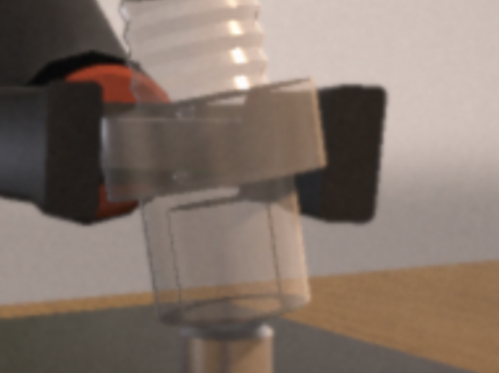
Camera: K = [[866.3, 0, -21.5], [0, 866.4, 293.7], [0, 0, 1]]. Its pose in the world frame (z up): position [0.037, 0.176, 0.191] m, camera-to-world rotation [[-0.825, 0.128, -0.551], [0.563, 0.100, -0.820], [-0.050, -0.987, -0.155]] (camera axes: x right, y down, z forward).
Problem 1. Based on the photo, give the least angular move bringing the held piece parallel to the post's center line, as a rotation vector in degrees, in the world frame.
[-5, -6, 0]
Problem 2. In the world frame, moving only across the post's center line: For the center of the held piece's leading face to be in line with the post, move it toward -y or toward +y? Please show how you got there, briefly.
Move to the right ≈ -1.1 mm, along [-0.64, 0.77, 0.00]
Move further from the camera ≈ 3.5 mm, along [-0.77, -0.64, 0.00]
y: -1.1 × 0.77 + 3.5 × -0.64 = -3.1 mm
Answer: -y
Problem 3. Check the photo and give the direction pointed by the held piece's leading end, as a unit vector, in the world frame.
[-0.10, 0.09, -0.99]
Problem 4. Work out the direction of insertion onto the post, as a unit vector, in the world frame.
[0.00, 0.00, -1.00]
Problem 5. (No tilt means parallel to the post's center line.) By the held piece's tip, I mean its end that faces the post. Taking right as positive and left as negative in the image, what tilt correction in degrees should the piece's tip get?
-8°
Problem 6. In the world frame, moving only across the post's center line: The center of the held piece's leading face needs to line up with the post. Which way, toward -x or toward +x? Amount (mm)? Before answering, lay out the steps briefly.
Move to the right ≈ -1.1 mm, along [-0.64, 0.77, 0.00]
Move further from the camera ≈ 3.5 mm, along [-0.77, -0.64, 0.00]
x: -1.1 × -0.64 + 3.5 × -0.77 = -2.0 mm
Answer: 2.0 mm -x
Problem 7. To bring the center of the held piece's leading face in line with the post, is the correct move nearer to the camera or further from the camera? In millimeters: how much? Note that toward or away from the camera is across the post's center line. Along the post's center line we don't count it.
Unclear from this view: somewhere between 4.0 mm nearer and 7.0 mm further. A closer look or another angle would help.
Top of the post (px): (225, 324)
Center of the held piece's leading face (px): (231, 309)
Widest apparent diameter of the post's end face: 77 px
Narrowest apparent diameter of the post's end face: 14 px
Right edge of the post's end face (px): (264, 324)
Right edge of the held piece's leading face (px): (309, 299)
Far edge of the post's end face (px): (225, 317)
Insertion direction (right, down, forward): [0.05, 0.99, 0.15]
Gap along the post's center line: 3.3 mm
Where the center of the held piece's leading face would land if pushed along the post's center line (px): (231, 327)
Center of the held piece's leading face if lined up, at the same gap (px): (225, 305)
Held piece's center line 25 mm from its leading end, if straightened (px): (231, 163)
